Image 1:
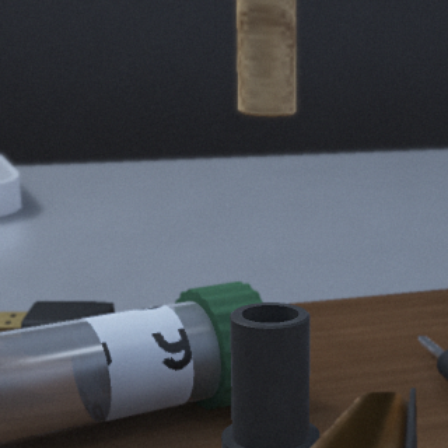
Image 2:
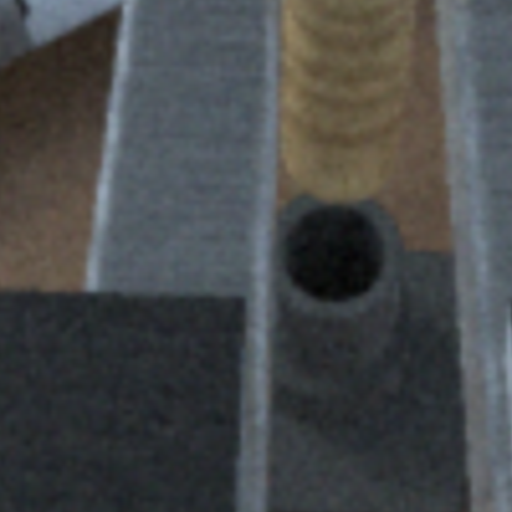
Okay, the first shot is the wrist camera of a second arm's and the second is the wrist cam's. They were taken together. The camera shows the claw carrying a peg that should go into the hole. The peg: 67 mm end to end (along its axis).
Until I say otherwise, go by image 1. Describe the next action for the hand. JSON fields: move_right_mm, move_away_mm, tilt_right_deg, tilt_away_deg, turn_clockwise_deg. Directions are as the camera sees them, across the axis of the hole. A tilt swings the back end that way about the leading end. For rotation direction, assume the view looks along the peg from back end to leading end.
{"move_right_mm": 0.2, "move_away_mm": 1.7, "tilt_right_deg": 0, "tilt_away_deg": -1, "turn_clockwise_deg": 0}
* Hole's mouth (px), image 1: (270, 313)
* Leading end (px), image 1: (267, 113)
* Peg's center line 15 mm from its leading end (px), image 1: (266, 20)
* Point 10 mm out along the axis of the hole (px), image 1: (269, 260)
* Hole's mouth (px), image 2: (333, 253)
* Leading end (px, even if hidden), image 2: (340, 151)
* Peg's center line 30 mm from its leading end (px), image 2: (349, 16)
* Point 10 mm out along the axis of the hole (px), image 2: (335, 223)
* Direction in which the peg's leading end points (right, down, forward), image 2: [-0.01, 0.47, 0.88]
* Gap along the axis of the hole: 36.3 mm
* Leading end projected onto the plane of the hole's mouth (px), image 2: (332, 269)
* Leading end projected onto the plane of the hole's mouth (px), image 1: (269, 316)

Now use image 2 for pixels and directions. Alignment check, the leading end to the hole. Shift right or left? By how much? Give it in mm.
0.0 mm
